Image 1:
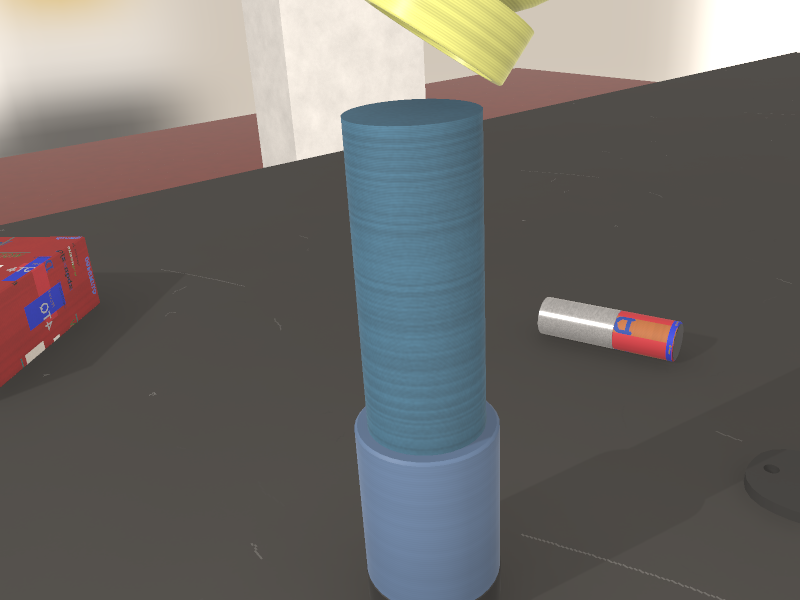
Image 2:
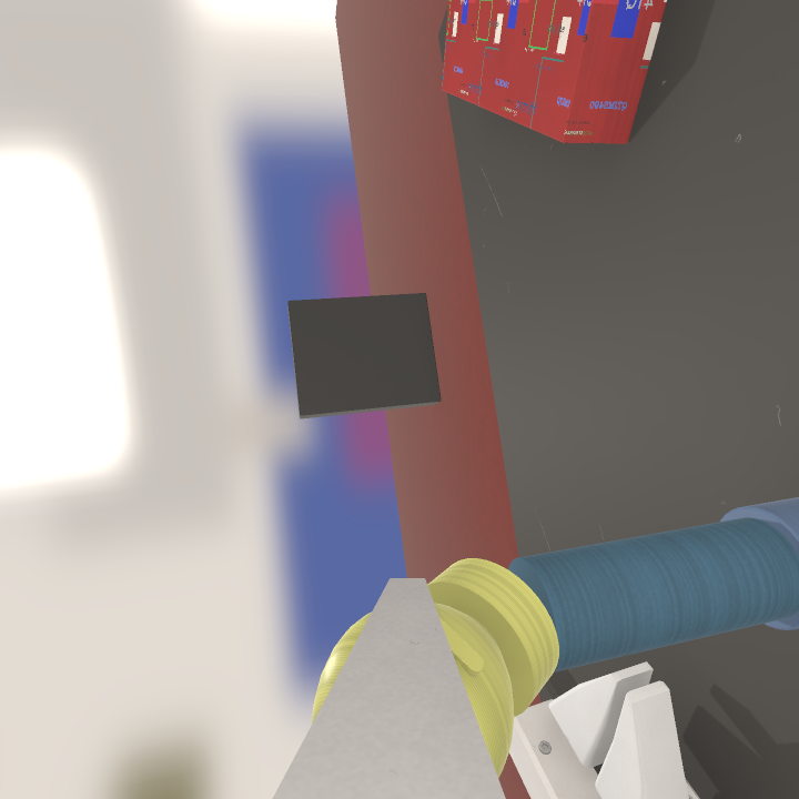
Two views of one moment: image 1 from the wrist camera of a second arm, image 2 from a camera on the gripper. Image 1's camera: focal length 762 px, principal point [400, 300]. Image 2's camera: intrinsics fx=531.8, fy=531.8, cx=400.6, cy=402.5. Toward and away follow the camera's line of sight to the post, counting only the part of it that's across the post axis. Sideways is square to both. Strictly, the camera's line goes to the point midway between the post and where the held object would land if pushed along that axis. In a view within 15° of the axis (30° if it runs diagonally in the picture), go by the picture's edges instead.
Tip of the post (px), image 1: [411, 111]
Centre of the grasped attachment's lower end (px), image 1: [431, 42]
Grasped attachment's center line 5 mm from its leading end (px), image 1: [446, 16]
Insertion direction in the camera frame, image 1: [0.06, 0.91, 0.41]
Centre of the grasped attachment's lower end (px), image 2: [495, 620]
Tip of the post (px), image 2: [529, 613]
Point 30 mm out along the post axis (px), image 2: [403, 639]
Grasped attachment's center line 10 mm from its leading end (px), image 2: [469, 648]
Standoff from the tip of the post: 10.8 mm
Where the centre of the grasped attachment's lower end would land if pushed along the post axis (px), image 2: [541, 611]
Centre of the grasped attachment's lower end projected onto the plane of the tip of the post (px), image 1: [433, 104]
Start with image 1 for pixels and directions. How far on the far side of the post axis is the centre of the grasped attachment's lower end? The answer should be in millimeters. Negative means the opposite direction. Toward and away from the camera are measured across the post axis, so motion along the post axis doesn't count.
5.7
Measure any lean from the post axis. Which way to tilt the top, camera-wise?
Toward the camera.
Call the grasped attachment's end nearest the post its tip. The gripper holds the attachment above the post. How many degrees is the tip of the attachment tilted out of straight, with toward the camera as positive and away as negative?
+7°
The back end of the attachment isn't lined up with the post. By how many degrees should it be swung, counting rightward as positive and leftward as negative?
-34°
